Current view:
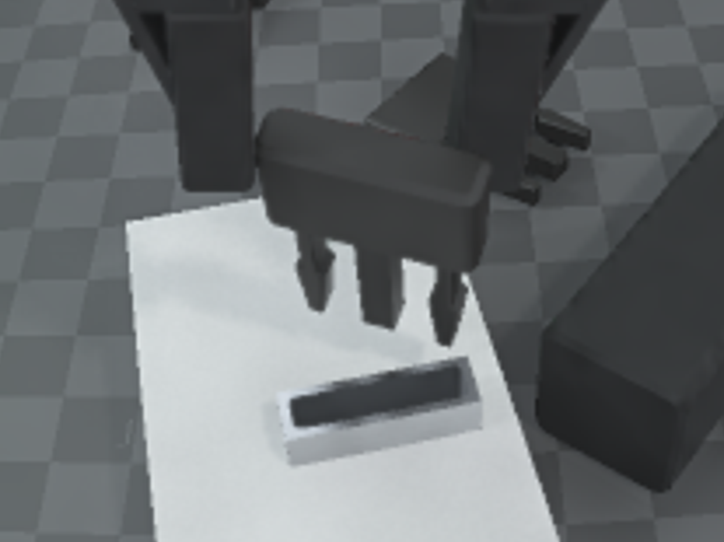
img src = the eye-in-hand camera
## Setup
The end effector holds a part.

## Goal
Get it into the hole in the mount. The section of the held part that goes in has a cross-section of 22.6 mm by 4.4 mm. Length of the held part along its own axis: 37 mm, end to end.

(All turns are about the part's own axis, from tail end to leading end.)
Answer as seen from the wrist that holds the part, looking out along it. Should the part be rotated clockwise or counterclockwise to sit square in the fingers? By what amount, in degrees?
21 deg counterclockwise
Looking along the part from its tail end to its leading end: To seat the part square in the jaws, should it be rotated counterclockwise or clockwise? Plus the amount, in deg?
21 deg counterclockwise
